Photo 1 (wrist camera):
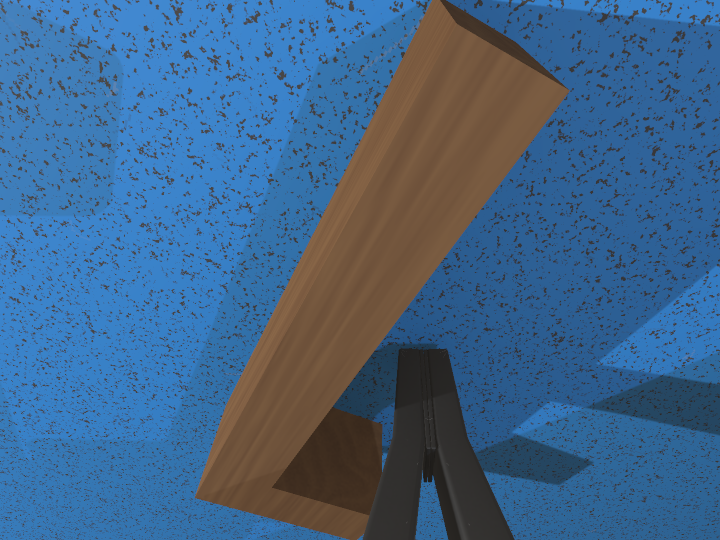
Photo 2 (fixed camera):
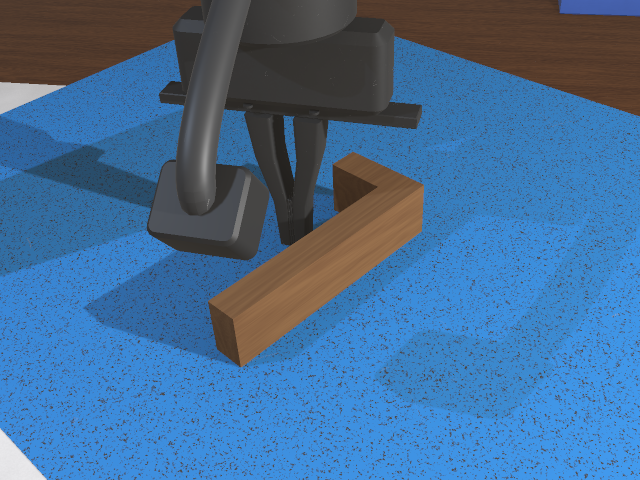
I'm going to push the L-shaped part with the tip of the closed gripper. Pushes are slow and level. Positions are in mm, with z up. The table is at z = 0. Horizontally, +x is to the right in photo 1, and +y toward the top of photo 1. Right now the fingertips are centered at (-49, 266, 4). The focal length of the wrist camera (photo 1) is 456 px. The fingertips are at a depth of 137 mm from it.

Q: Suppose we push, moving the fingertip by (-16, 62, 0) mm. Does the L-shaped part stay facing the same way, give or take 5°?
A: No

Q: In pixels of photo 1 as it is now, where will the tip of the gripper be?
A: (371, 175)

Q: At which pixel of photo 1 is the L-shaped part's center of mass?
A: (321, 355)

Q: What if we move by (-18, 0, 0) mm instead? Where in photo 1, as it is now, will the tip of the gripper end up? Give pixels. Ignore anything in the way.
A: (363, 364)

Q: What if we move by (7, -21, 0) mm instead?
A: (437, 411)
